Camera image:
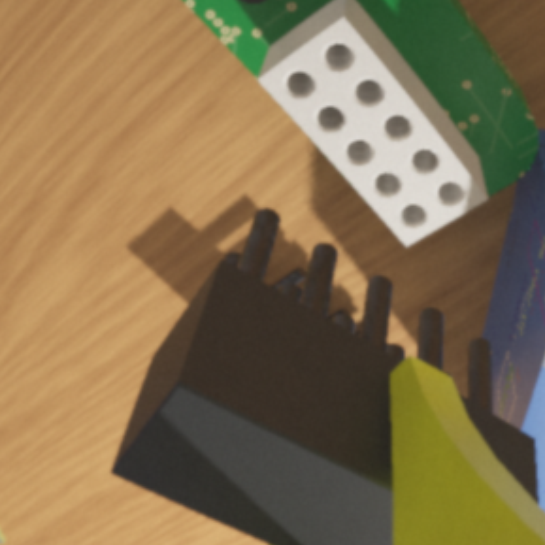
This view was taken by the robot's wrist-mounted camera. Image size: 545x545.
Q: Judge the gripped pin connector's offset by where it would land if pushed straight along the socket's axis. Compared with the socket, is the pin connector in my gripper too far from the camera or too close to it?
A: It's too far from the camera.

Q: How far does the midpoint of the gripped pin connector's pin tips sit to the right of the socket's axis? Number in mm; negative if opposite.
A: -2.0

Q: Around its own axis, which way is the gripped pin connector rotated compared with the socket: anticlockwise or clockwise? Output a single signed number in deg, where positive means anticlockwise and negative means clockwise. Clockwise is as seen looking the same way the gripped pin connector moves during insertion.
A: 18

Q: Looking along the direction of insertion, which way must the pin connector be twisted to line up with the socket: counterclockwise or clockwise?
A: clockwise

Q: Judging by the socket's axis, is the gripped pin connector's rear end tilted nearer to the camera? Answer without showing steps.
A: no

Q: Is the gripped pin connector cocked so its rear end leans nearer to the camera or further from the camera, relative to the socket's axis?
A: further

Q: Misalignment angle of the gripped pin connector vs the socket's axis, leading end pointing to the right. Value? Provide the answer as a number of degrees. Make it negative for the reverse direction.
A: 4

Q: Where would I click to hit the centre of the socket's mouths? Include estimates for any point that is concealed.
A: (378, 139)

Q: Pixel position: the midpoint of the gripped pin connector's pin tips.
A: (361, 304)

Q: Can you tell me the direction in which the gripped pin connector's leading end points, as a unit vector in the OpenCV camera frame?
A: [0.09, -0.75, 0.65]

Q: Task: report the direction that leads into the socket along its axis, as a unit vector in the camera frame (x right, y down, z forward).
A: [0.02, -0.72, 0.69]

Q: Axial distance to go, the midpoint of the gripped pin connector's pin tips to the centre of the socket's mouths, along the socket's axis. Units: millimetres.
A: 43.8 mm

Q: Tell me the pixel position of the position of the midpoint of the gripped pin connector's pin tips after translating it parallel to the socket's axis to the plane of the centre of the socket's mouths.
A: (366, 145)

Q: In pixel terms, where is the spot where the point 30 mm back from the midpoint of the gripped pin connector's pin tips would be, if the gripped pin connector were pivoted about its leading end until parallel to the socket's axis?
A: (354, 497)
